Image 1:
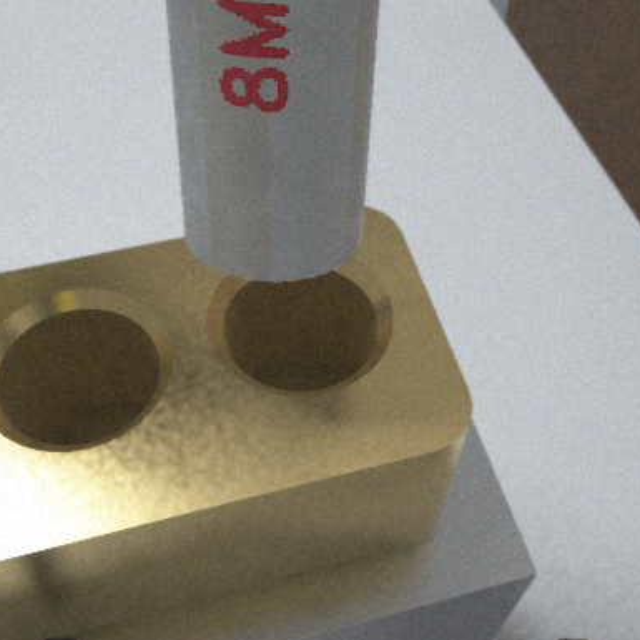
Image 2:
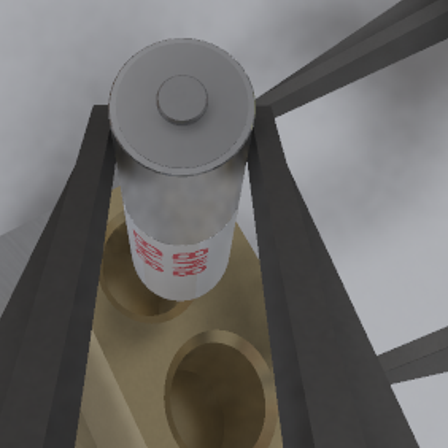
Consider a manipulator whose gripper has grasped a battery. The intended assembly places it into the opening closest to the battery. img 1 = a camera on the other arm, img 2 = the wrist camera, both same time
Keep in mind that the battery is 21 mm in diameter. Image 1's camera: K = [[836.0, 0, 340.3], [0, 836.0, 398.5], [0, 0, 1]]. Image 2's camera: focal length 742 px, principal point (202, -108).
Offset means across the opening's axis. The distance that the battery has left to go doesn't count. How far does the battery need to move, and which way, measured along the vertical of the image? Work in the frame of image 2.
2.4 mm toward the top
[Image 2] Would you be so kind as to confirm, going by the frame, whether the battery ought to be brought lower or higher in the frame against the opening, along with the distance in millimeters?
Higher, 2.4 mm
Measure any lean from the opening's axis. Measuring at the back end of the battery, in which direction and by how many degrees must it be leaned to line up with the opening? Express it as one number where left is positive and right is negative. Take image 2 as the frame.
-18°
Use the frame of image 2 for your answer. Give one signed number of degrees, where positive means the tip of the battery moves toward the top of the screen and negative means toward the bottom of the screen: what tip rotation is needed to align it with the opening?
-4
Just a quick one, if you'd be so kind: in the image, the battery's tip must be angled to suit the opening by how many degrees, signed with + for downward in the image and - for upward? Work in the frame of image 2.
+4°
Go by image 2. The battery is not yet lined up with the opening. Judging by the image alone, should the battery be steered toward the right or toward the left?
Toward the left
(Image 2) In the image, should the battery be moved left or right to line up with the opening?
Left
